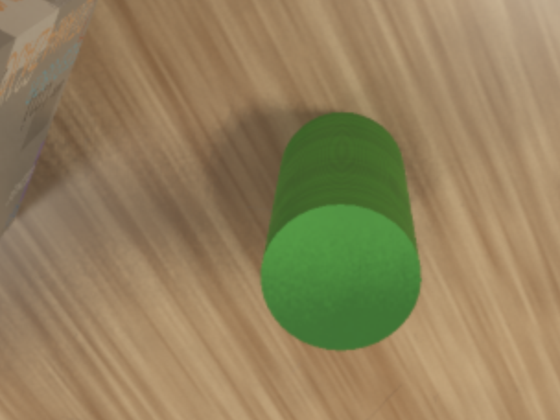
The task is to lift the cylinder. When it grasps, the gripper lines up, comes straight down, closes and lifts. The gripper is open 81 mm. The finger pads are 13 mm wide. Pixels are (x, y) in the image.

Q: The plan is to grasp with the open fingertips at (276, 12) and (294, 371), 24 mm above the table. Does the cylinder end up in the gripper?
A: Yes.
